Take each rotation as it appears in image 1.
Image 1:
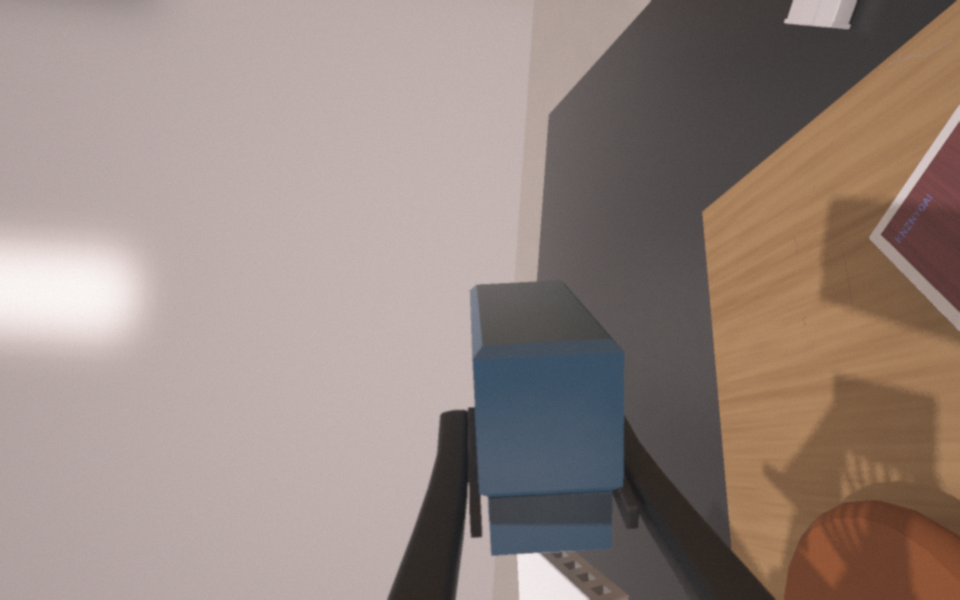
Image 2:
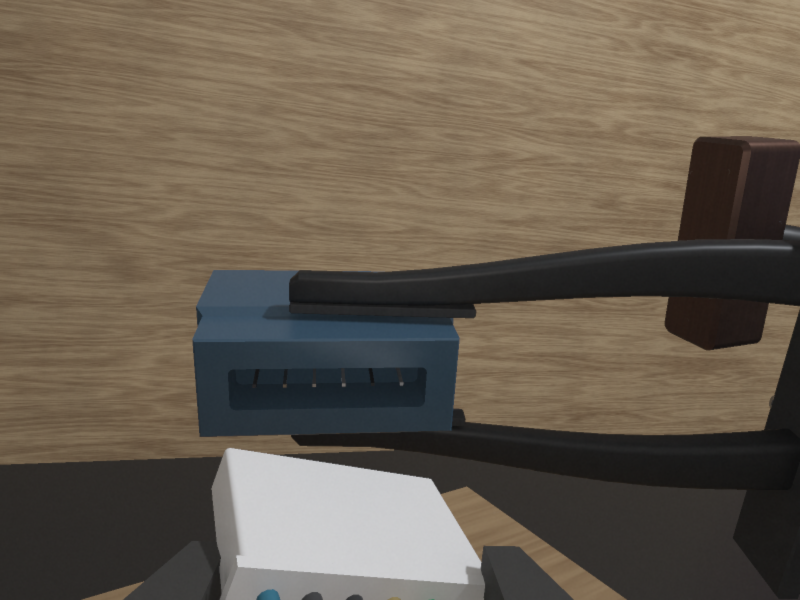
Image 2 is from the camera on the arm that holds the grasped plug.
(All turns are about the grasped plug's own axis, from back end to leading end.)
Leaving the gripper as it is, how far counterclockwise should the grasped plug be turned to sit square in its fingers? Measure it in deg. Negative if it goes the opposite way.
-19

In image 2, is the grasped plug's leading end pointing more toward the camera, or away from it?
Away

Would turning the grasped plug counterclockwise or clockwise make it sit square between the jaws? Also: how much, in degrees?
19° clockwise
